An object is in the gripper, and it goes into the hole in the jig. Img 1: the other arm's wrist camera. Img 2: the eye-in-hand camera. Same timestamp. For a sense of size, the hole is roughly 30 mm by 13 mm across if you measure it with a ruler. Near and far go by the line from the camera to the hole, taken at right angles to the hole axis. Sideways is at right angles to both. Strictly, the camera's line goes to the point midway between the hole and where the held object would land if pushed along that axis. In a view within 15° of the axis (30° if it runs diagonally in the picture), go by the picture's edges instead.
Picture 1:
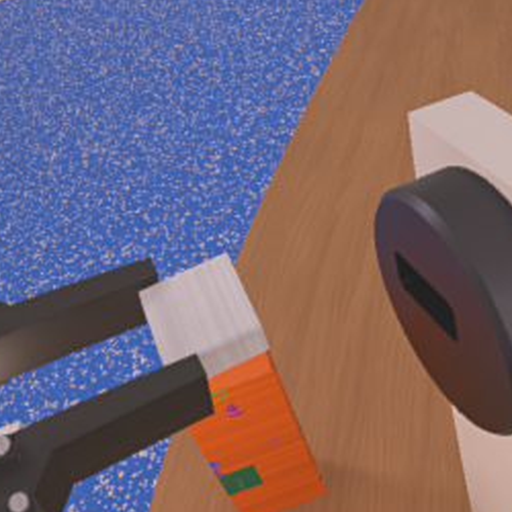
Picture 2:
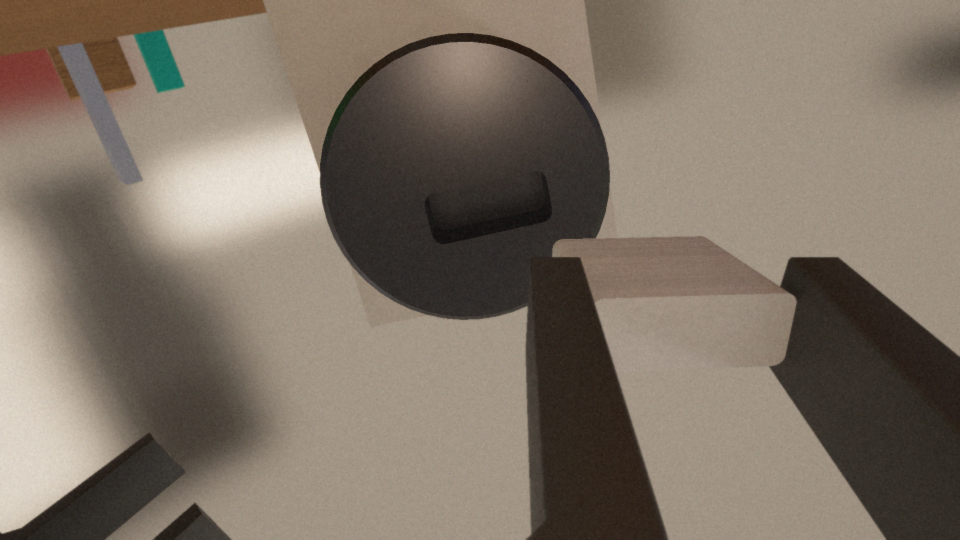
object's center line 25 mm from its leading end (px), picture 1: (160, 340)
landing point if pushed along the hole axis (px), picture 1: (380, 236)
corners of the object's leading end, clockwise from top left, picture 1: (225, 249), (261, 326), (270, 351), (234, 276)
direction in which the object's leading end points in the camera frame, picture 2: [-0.07, -0.35, 0.93]

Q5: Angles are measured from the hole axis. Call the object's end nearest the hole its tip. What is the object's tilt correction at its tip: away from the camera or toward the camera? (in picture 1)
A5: The tip needs 2° away from the camera.

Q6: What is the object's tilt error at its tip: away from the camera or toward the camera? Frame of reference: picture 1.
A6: The tip is off by 2° toward the camera.
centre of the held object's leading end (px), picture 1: (246, 299)
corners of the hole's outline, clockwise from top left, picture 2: (421, 196), (544, 168), (554, 220), (435, 246)

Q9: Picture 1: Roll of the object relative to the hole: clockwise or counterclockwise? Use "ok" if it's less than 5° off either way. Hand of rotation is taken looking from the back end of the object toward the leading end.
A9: clockwise

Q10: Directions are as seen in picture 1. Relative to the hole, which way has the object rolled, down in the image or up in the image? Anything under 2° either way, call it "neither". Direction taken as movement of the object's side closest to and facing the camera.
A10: down
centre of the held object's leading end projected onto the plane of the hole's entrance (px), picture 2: (584, 208)
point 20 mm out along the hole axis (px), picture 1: (356, 329)
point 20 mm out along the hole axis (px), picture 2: (492, 232)
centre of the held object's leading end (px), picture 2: (629, 267)
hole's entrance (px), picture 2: (488, 208)

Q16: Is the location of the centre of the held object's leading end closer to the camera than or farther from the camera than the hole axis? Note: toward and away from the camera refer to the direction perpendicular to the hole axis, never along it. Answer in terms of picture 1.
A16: farther

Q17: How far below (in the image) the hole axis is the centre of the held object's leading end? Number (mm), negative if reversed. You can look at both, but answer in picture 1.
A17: -18.9

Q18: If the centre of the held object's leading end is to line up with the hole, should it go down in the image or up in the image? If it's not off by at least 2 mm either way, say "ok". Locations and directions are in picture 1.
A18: down
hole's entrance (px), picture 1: (424, 295)
